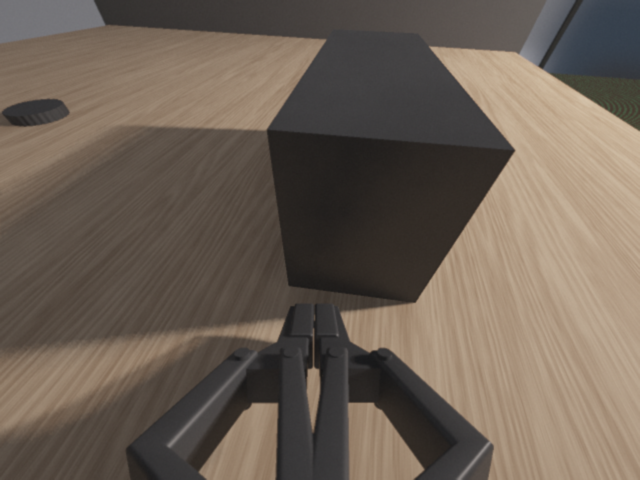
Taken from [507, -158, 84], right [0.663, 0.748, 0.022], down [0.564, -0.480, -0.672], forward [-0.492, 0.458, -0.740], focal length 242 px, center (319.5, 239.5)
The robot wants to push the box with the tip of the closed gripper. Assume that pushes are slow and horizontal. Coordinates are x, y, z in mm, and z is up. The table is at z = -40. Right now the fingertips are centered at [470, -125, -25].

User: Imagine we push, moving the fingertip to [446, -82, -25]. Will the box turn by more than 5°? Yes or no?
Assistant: No

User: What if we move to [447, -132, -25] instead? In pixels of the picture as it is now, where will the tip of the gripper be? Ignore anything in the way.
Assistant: [274, 295]

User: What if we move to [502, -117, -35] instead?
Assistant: [374, 368]

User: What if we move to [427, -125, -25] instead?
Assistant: [264, 262]
